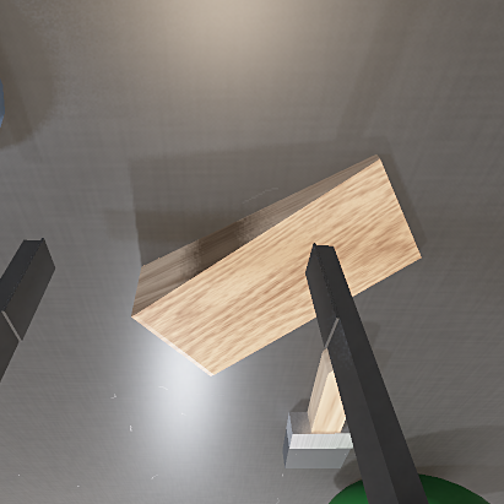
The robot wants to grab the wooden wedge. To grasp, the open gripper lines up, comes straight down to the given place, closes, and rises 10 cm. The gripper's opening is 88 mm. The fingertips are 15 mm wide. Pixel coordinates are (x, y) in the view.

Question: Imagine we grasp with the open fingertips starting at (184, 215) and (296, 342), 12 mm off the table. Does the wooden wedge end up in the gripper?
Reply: Yes.
